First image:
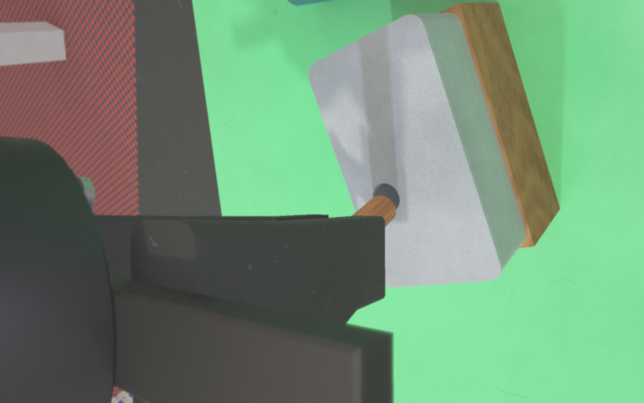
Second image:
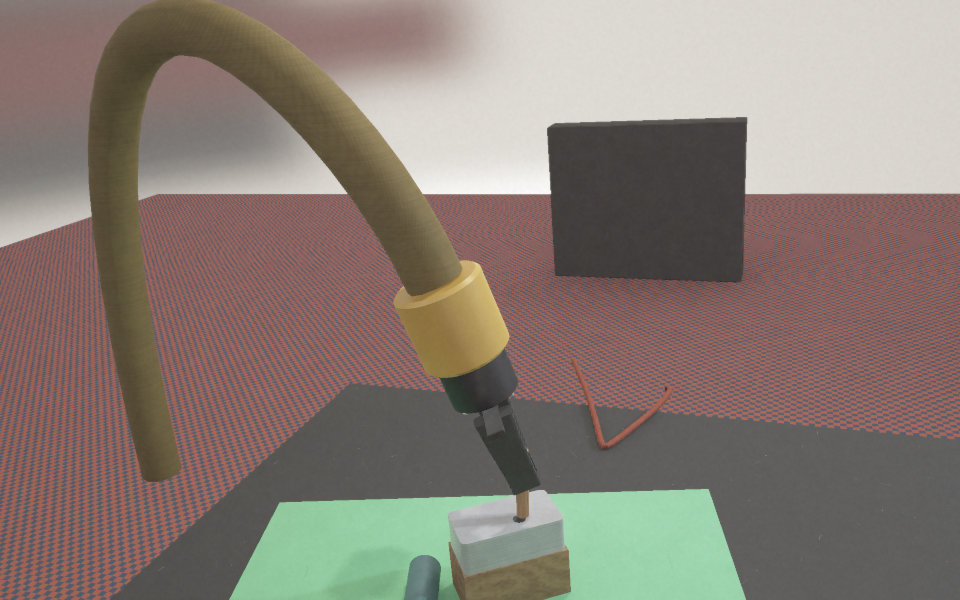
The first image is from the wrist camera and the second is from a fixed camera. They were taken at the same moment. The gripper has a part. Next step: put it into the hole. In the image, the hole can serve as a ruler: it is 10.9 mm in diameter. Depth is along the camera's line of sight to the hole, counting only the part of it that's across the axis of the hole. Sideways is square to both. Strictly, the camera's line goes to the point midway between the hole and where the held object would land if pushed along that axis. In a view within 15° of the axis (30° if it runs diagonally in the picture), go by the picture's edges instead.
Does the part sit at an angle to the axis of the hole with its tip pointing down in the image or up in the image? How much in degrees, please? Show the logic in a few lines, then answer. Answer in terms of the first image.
Tip at (383, 208)
10 mm back along its center line: (371, 219)
If it were straight, that would be at (368, 217)
The difference has a component of 2.7 px down in the image
At about 2.97 px/mm, that's 2.7 / 2.97 = 0.9 mm
Its tail end leans asin(0.9 / 10) = 5° that way, so its tip points up in the image
Answer: up, 5°

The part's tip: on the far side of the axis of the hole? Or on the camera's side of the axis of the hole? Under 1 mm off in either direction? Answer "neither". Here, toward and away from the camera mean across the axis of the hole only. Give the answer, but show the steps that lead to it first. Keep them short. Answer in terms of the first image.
The first image: tip at (383, 208), hole at (386, 197)
The second image: tip at (522, 515), hole at (519, 518)
Let g be the gap along the axis, d the offset away from the first image's camera, and s the offset downward in the first image
s ≈ 2.6 mm
In the first image it looks 2.7 mm out along the axis: 0.57 g + 0.82 d - 0.01 s = 2.7
In the second image it looks 2.1 mm out along the axis: 0.82 g - 0.48 d + 0.32 s = 2.1
Solving: g = 2.5 mm, d = 1.6 mm
Answer: far side

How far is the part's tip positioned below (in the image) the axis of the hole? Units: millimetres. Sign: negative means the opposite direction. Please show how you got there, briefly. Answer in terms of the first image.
Tip at (383, 208), hole at (386, 197)
Gap along the axis ≈ 2.5 mm
Pushed straight in, it lands at (386, 206)
Its miss has a component of 7.3 px down in the image
Scale that way ≈ 2.81 px/mm
Offset = 7.3 / 2.81 = 2.6 mm
Answer: 2.6
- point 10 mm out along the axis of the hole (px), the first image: (371, 206)
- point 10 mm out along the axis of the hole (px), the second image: (518, 508)
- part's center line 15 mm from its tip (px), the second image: (522, 499)
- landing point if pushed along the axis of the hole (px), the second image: (523, 518)
